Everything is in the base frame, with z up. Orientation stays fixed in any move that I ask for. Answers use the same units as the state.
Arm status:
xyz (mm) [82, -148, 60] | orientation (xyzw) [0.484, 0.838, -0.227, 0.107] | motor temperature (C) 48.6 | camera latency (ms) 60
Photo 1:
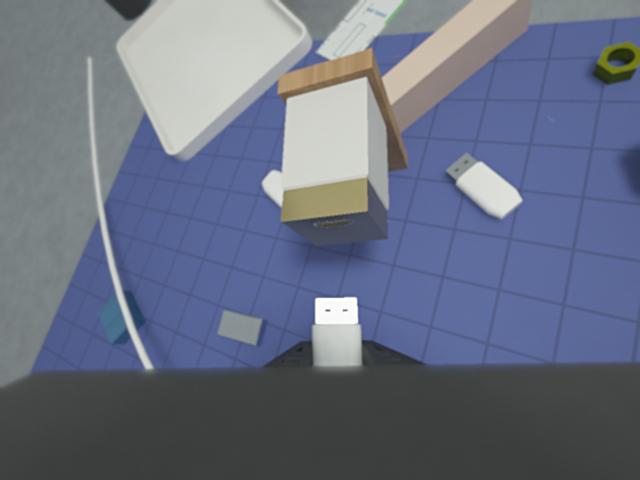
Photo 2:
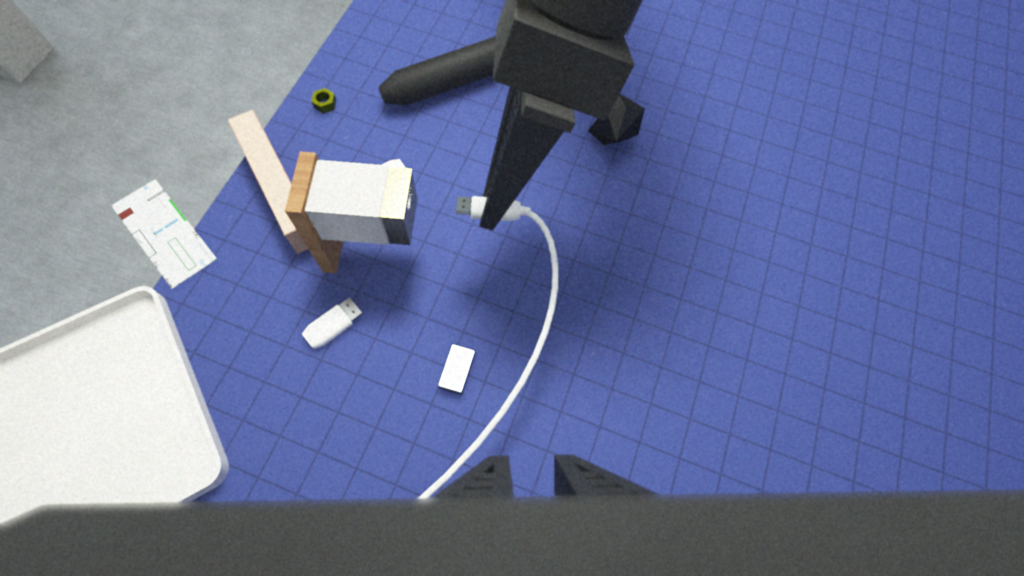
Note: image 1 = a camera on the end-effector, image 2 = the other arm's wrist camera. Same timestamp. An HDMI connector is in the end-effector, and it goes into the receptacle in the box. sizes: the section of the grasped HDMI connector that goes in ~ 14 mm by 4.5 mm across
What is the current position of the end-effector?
[82, -148, 60]
